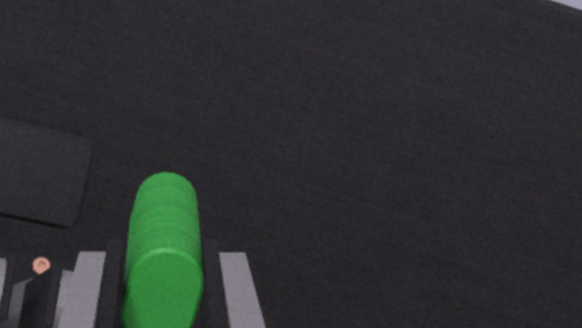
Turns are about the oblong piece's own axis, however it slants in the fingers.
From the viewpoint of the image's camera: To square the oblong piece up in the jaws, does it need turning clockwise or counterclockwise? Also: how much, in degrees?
14° counterclockwise
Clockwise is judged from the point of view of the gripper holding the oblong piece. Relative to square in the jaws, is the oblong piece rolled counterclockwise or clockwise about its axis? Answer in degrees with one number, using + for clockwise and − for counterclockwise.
14
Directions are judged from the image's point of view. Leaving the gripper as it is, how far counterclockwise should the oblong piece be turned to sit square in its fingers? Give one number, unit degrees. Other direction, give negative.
14
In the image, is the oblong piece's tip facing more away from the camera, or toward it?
away
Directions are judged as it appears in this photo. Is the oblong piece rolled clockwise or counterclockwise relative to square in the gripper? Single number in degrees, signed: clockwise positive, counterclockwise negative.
14
